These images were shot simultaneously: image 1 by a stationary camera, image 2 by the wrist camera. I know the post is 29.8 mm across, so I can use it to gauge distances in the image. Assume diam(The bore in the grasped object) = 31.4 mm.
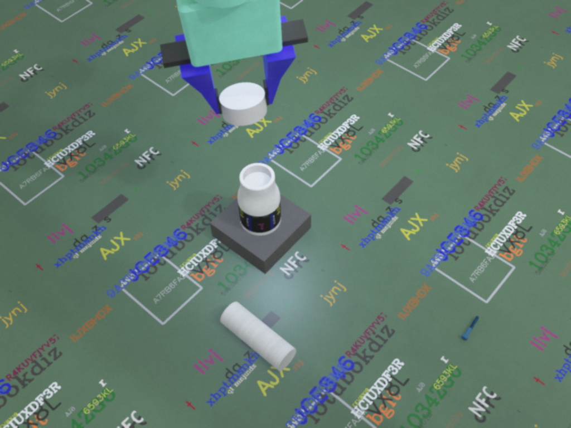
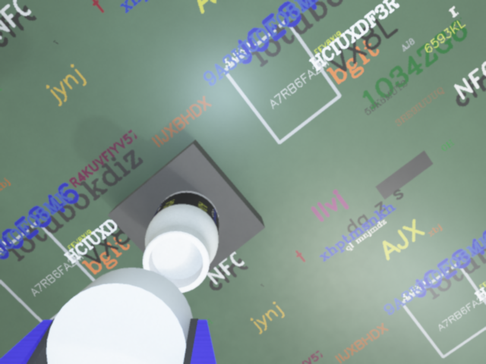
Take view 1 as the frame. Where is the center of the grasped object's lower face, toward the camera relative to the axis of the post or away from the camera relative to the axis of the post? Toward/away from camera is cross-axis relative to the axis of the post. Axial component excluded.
away

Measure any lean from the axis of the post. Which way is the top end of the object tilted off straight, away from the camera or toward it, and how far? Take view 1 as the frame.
Away from the camera, 9.1 degrees

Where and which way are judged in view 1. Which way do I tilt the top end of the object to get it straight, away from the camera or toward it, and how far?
Toward the camera, 9.1 degrees
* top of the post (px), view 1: [257, 176]
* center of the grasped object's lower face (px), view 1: [244, 112]
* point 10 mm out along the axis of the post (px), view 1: [256, 168]
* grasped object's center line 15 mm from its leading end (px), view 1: [242, 96]
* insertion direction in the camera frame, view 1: [0.02, 0.59, 0.81]
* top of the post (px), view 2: [176, 263]
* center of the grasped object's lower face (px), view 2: [133, 327]
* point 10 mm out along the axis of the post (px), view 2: [173, 272]
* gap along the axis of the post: 67.2 mm
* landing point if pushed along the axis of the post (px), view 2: [165, 242]
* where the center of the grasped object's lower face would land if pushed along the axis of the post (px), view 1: [250, 168]
